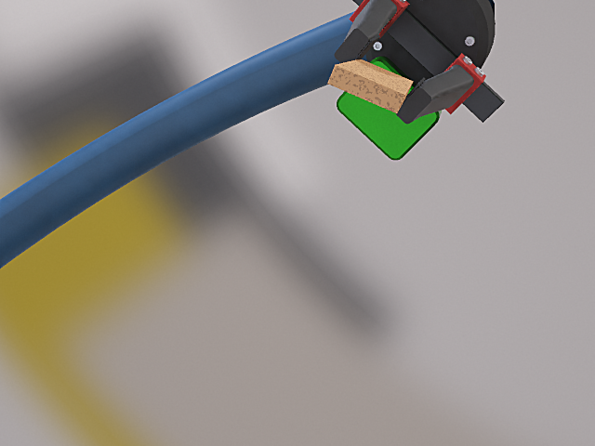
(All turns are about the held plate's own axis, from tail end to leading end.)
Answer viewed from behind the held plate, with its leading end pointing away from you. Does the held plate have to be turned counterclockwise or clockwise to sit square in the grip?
Counterclockwise
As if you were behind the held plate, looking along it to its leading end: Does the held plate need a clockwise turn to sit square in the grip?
No
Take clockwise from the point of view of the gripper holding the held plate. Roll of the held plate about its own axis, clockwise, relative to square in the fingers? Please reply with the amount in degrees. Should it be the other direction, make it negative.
+19
